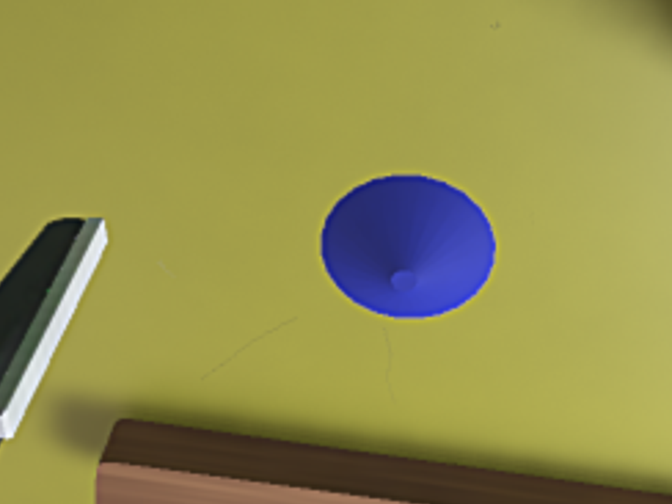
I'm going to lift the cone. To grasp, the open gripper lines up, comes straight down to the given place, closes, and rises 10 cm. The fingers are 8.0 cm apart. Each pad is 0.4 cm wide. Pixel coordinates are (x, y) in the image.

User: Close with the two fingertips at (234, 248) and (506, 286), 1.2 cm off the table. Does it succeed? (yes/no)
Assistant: no
